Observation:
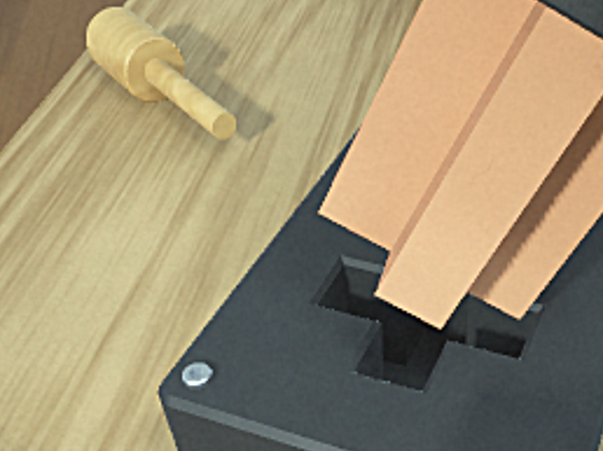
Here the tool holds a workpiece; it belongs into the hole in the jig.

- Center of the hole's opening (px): (426, 304)
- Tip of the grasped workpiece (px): (426, 250)
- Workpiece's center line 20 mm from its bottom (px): (496, 136)
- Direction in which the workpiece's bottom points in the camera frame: [-0.43, 0.65, 0.63]
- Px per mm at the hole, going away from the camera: 4.3
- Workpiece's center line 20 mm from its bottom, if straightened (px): (428, 127)
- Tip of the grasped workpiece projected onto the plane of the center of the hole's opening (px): (424, 314)

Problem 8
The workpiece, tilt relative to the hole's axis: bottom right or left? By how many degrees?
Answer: 26 degrees left

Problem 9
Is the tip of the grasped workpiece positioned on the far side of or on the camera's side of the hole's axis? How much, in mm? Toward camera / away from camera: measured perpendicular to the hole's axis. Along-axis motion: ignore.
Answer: 2.2 mm to the camera's side

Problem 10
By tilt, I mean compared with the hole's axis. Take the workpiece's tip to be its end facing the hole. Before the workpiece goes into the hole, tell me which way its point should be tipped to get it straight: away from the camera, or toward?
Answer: Away

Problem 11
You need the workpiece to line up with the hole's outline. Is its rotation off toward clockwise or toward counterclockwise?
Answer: It's off toward counterclockwise.

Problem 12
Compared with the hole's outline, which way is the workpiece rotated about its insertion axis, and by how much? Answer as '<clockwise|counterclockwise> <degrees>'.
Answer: counterclockwise 9
